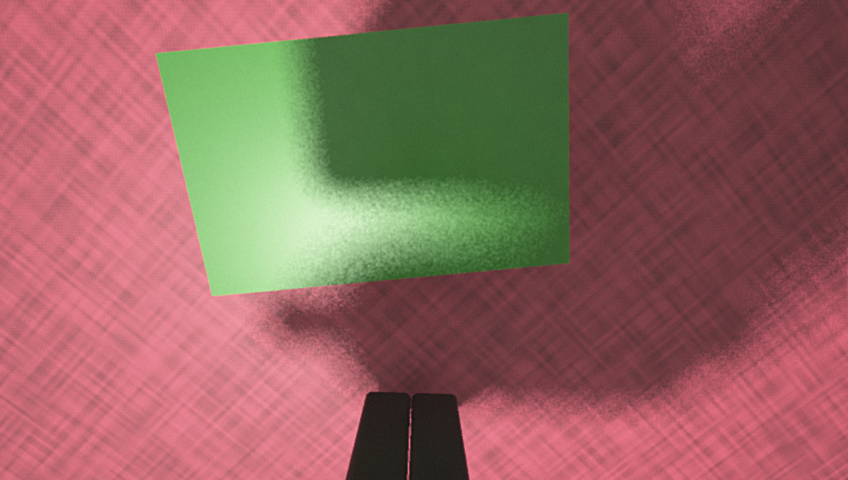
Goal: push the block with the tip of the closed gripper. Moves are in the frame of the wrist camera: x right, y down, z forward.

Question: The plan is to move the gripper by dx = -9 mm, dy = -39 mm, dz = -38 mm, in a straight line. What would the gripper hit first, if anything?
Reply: Nothing
